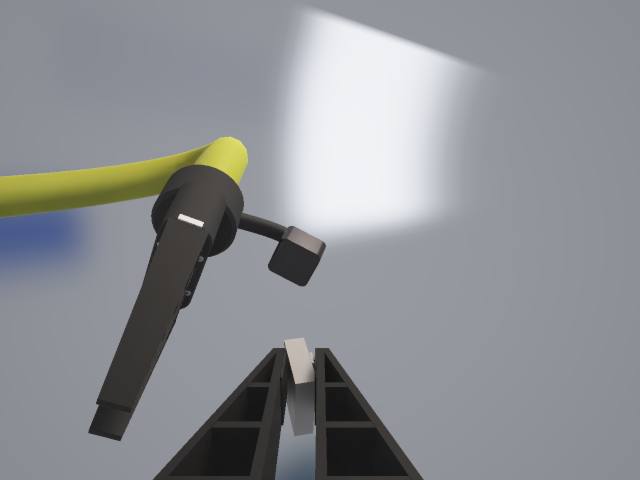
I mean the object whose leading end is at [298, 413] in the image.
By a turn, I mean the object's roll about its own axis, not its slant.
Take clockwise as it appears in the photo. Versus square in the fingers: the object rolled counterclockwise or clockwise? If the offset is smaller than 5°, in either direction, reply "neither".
Counterclockwise

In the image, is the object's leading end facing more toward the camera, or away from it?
Away
